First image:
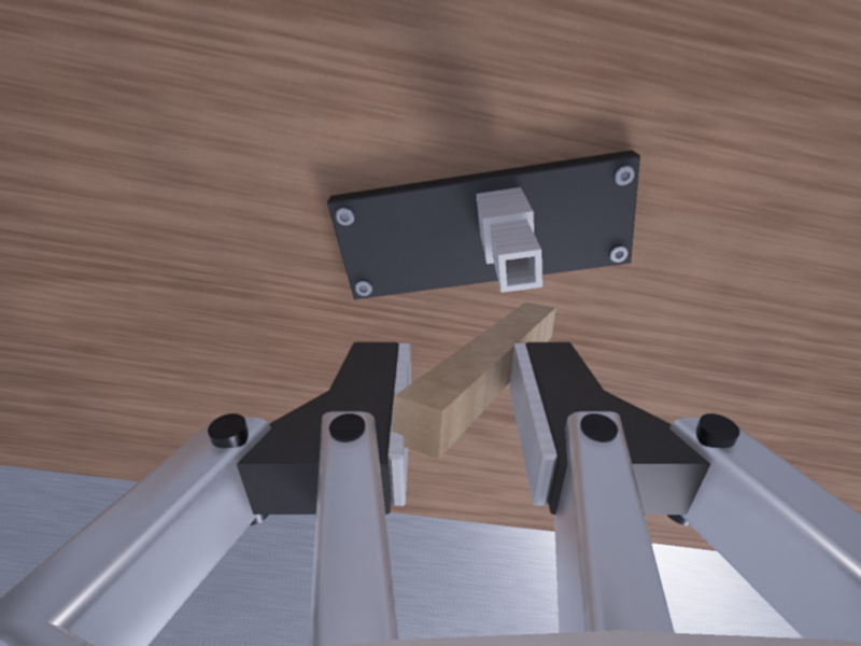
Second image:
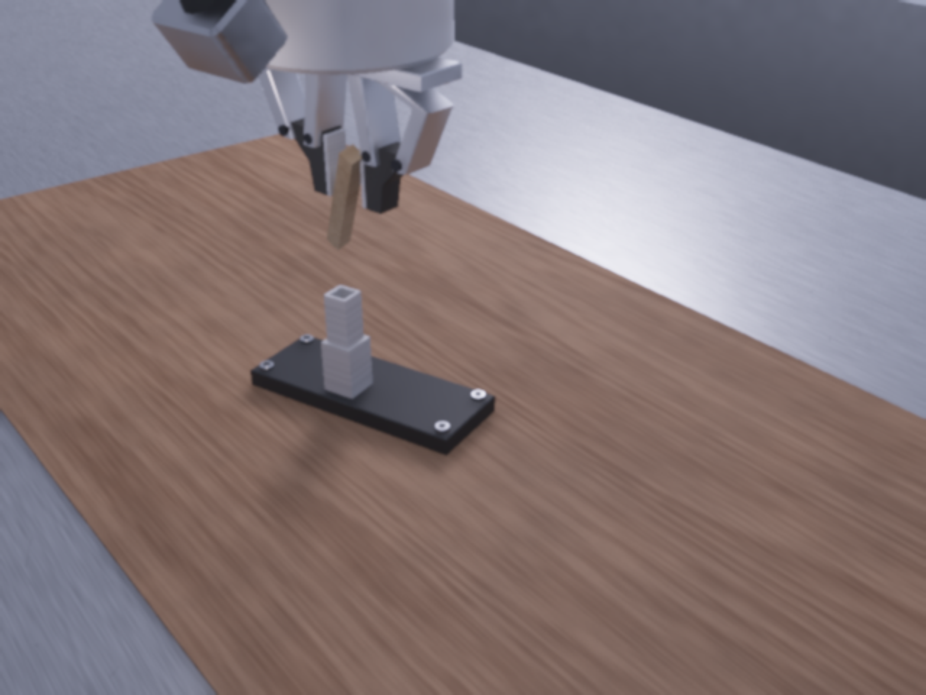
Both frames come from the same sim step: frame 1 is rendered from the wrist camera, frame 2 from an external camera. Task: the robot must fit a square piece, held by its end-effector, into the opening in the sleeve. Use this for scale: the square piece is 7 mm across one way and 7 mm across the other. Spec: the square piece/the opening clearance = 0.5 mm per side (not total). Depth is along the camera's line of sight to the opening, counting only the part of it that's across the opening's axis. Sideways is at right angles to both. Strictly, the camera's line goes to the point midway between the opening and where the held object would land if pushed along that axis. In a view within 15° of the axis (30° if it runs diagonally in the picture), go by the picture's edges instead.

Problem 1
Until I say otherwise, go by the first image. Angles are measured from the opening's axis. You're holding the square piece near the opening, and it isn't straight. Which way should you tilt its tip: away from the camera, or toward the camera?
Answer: toward
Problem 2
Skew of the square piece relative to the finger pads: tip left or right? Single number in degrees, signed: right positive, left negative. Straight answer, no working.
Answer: +28
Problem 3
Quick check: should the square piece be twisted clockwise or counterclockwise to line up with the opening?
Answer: counterclockwise
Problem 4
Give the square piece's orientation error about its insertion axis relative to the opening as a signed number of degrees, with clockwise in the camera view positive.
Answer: 9°
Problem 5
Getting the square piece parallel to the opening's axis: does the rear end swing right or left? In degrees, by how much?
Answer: right, 20°
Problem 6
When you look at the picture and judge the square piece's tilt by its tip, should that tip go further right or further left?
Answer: The tip should go further left.
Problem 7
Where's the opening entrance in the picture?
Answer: (520,271)
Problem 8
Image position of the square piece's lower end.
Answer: (538,319)
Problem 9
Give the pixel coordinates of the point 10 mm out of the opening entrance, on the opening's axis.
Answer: (527,289)
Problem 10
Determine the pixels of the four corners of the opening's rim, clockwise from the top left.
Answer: (505,260), (535,256), (536,282), (507,286)
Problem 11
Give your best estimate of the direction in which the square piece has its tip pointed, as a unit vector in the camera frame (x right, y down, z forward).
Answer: [0.47, -0.26, 0.84]
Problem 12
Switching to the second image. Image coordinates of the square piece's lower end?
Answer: (338,240)
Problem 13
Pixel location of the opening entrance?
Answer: (342,293)
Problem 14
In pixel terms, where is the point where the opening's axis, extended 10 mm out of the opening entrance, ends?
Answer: (340,272)
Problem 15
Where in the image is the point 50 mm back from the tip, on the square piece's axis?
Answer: (350,164)
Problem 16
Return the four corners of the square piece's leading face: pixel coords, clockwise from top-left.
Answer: (326,239), (338,230), (350,241), (337,250)
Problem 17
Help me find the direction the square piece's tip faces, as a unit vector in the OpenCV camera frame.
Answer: [-0.19, 0.49, 0.85]
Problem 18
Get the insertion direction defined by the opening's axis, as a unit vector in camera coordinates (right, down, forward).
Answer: [0.01, 0.87, 0.50]
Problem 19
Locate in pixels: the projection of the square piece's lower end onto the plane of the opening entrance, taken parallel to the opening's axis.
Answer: (341,293)
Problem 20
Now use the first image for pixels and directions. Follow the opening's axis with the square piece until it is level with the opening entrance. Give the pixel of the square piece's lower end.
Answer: (521,271)
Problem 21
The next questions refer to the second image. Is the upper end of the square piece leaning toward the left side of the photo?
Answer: No
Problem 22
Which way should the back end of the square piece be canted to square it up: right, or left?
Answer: It should be canted left.
